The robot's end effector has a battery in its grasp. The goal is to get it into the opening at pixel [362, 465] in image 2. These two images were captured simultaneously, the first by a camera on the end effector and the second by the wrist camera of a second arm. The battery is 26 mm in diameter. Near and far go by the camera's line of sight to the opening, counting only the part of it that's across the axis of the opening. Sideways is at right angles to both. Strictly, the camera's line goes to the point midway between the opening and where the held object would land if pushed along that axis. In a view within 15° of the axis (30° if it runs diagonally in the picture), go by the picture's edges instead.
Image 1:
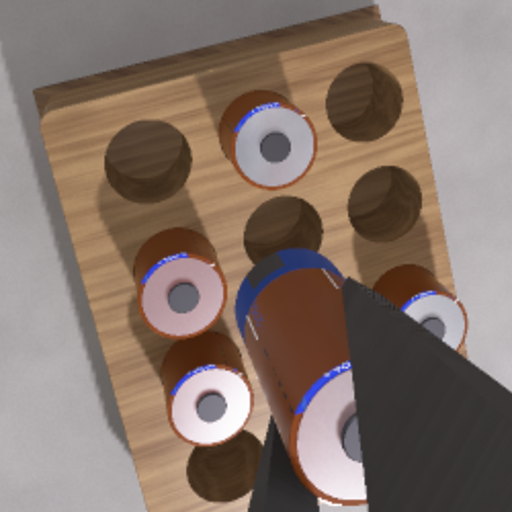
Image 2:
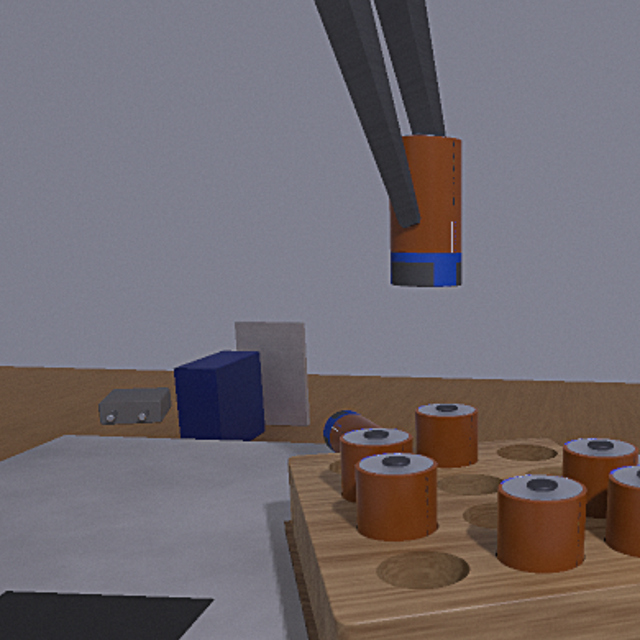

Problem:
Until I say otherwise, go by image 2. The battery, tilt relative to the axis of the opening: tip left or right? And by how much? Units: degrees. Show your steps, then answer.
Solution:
Tip at (426, 285)
50 mm back along its center line: (425, 139)
If it were straight, that would be at (424, 139)
The difference has a component of 0.5 px right
At about 2.87 px/mm, that's 0.5 / 2.87 = 0.2 mm
Its tail end leans asin(0.2 / 50) = 0° that way
Final answer: 0 degrees
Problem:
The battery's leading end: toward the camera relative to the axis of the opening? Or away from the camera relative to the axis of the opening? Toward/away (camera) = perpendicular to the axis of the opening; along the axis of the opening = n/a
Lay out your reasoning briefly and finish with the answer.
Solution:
Image 2: tip at (426, 285), opening at (362, 465)
Image 1: tip at (291, 303), opening at (148, 161)
Let g be the gap along the axis, d the offset away from image 2's camera, and s the offset to the right in image 2
s ≈ 26.4 mm
In image 2 it looks 65.4 mm out along the axis: 0.96 g + 0.28 d - 0.01 s = 65.4
In image 1 it looks 39.1 mm out along the axis: 0.26 g - 0.95 d + 0.18 s = 39.1
Solving: g = 73.1 mm, d = -16.1 mm
Final answer: Toward
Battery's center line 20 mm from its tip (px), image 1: (315, 345)
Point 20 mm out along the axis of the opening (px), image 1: (153, 179)
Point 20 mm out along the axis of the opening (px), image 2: (360, 418)
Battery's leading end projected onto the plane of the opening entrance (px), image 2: (428, 475)
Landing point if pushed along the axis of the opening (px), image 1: (235, 204)
